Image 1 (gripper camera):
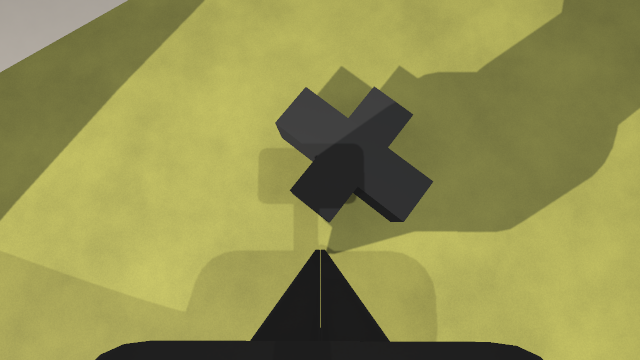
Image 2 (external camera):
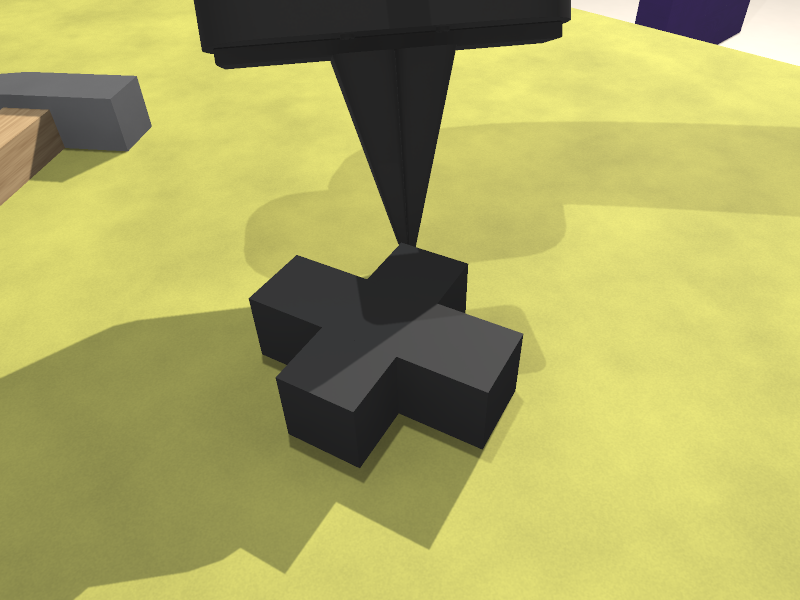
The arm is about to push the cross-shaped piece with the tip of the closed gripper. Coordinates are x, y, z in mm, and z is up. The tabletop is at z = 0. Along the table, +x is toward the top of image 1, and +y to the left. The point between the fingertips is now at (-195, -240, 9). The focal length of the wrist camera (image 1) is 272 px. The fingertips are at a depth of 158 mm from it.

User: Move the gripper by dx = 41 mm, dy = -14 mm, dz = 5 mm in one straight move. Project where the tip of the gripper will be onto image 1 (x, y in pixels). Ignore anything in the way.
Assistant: (344, 187)

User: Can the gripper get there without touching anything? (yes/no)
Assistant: no
